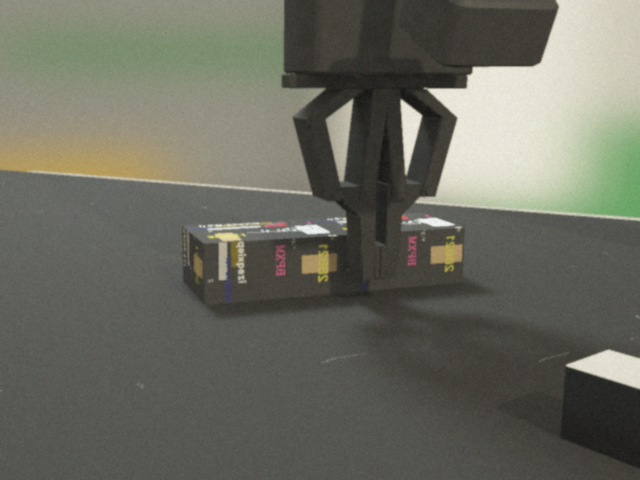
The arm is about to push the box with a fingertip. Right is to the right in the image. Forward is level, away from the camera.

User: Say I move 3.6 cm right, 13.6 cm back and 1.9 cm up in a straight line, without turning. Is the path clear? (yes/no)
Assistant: yes
